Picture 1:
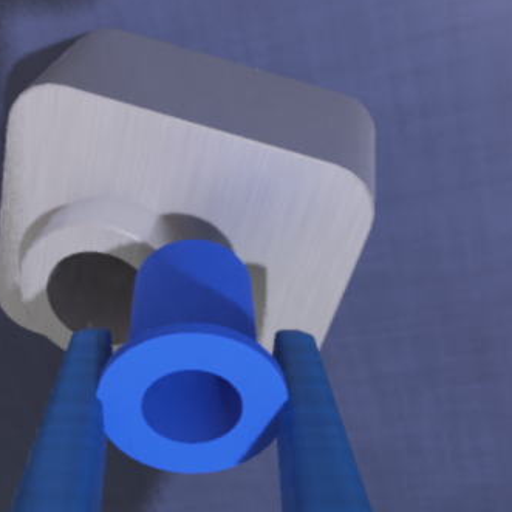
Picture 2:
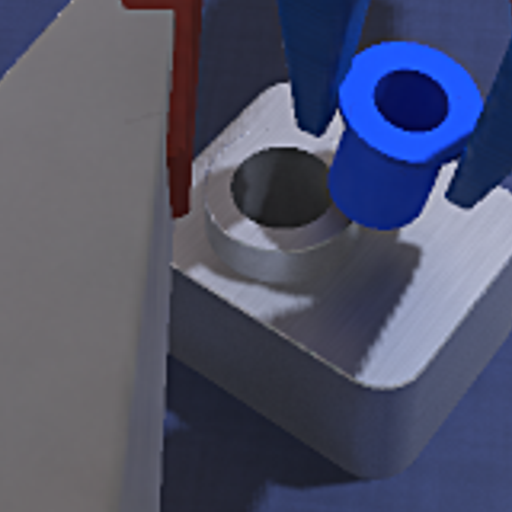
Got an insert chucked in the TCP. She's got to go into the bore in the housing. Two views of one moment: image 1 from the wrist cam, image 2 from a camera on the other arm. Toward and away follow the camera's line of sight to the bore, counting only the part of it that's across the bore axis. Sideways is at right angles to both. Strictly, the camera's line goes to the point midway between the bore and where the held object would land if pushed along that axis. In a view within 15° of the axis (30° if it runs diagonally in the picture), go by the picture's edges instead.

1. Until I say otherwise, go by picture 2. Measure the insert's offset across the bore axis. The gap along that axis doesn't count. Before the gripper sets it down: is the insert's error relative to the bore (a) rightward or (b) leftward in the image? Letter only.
a
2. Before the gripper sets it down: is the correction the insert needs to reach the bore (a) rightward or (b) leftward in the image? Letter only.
b
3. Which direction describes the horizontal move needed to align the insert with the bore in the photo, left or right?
Left
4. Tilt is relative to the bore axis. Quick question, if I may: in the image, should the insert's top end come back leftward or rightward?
It should come back 10° leftward.
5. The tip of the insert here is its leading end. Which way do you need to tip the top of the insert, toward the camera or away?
away
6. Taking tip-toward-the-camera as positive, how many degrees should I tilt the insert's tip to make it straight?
5 degrees
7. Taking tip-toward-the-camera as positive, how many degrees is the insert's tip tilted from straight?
-5 degrees
